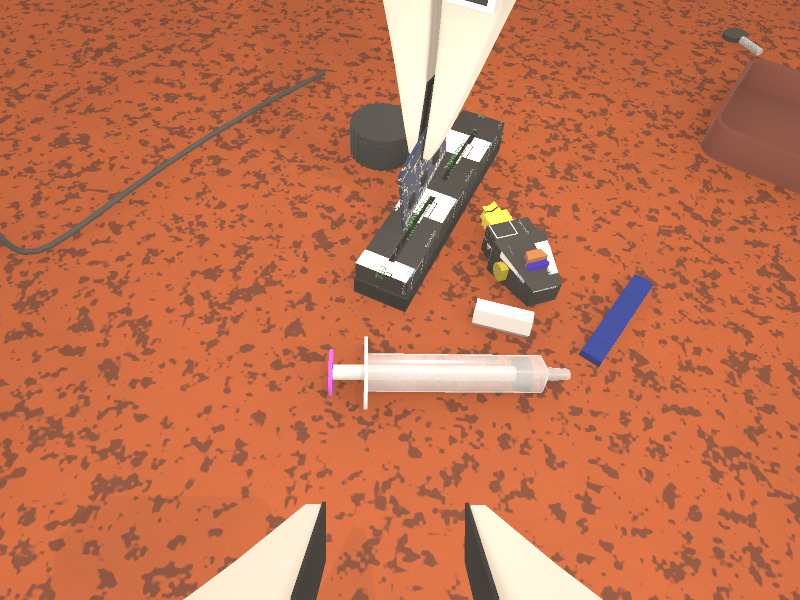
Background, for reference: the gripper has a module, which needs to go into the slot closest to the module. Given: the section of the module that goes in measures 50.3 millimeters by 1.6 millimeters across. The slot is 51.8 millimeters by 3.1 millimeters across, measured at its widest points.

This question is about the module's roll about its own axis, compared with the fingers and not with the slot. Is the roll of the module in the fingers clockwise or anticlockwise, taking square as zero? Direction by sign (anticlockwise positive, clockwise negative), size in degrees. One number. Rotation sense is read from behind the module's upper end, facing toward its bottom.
0
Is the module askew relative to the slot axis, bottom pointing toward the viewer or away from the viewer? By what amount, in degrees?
14° away
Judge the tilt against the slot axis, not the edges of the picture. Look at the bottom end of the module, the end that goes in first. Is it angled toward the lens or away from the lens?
away
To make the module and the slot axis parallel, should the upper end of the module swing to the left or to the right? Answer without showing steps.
right
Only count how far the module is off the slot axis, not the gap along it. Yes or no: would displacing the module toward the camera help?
Yes
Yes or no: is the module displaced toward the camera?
No
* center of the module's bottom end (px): x=424, y=188
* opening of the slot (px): x=413, y=227
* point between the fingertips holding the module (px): x=423, y=152
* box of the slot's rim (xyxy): [388, 195, 435, 262]
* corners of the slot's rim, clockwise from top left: x=430, y=195, x=435, y=197, x=394, y=262, x=388, y=260
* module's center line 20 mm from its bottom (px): x=424, y=163
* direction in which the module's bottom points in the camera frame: [0.05, 0.43, 0.90]
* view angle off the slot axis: 45°
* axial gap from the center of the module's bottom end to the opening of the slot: 13.4 mm
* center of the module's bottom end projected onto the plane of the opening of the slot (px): x=421, y=208
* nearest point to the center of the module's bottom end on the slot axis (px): x=415, y=207
